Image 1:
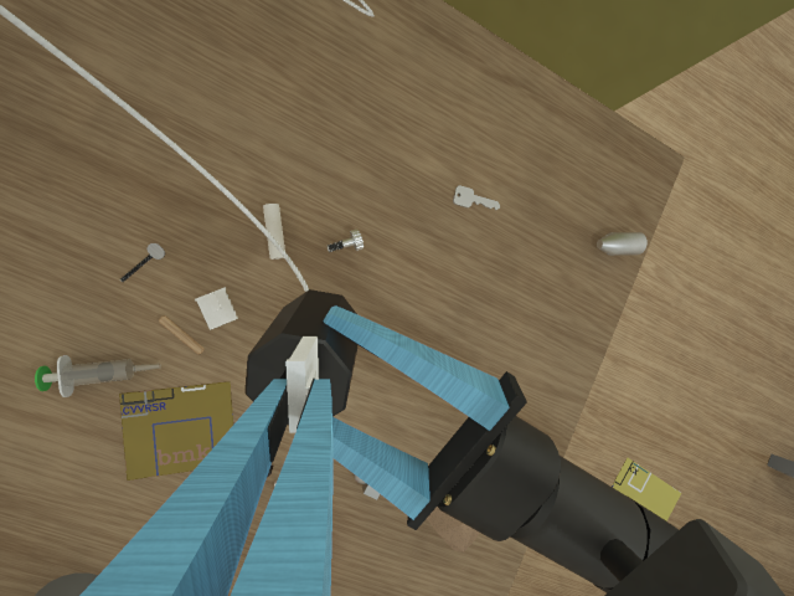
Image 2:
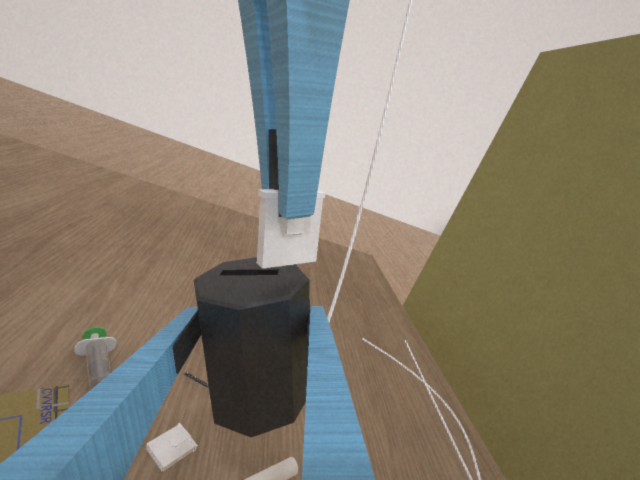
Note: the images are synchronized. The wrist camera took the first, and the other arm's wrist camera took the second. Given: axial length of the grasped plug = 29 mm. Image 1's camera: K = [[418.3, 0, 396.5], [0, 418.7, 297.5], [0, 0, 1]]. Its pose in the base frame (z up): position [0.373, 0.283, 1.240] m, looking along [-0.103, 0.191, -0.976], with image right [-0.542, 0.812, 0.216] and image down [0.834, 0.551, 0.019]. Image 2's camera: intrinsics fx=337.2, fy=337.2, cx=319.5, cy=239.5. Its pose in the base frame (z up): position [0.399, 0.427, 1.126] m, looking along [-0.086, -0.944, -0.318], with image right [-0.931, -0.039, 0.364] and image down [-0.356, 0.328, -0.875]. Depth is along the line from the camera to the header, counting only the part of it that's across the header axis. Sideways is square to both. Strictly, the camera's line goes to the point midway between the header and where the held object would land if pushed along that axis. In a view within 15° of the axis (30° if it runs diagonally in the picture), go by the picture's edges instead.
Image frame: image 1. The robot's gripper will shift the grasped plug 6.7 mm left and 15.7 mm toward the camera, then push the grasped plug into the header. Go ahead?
No. That move goes the wrong way. Swing the grasped plug's back end 7° away from the camera, pivoting on its leading end. Roll it 32° clockwise, as seen from its back end. Shift the grasped plug 6.7 mm left and 15.7 mm away from the camera. Then slide it straight in.
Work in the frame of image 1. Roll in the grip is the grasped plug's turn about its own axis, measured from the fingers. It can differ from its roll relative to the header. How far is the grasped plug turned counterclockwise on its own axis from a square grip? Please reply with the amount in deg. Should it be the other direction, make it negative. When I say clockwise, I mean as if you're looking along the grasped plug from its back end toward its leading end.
0
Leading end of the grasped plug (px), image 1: (311, 364)
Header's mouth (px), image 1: (285, 381)
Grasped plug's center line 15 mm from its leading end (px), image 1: (304, 380)
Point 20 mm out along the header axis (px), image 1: (272, 409)
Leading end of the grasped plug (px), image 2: (287, 262)
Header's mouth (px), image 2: (249, 272)
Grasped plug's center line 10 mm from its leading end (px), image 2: (289, 239)
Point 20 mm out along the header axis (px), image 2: (246, 226)
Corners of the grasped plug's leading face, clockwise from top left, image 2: (256, 263), (309, 257), (316, 262), (262, 269)
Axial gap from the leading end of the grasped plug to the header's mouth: 6.1 mm
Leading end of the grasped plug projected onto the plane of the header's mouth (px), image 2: (287, 276)
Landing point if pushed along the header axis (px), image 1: (314, 357)
